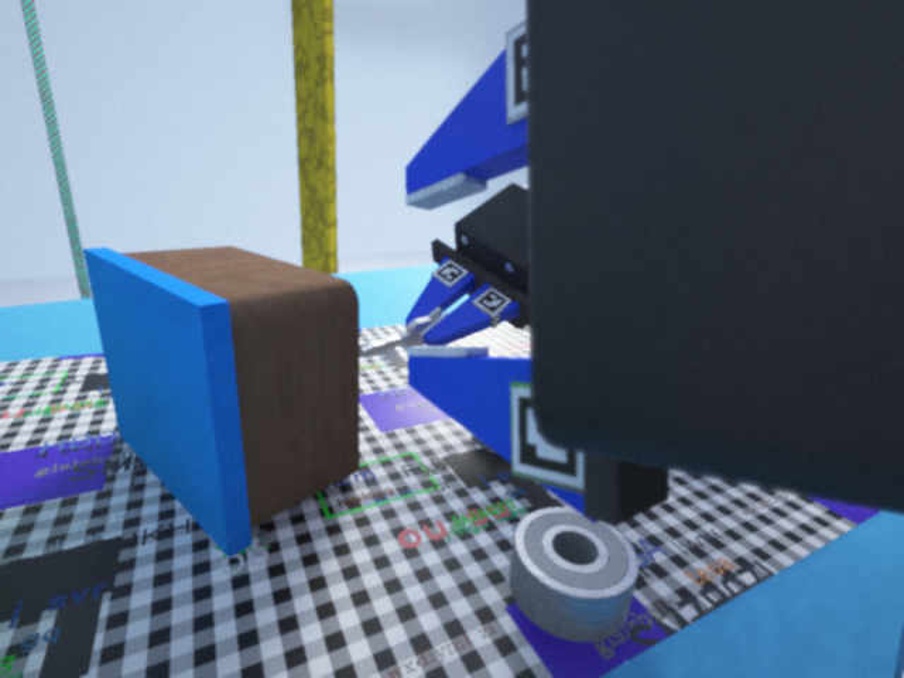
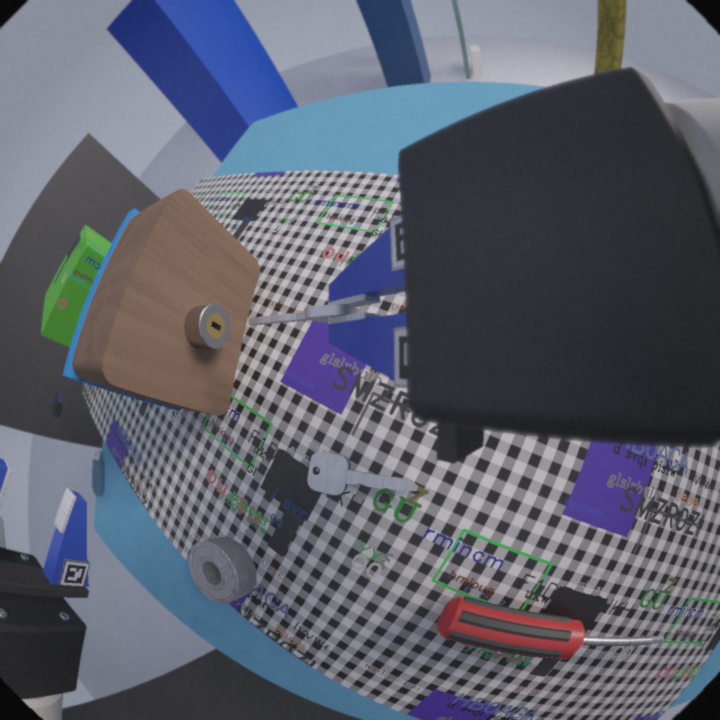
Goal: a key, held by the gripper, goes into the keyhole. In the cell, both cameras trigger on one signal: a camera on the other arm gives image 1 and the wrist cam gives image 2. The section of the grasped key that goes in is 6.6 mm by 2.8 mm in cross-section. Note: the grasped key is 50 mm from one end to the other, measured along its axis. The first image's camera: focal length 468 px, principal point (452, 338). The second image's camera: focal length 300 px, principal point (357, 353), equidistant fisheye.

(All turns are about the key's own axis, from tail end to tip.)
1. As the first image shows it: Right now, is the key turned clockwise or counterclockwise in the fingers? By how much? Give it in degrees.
0.0°
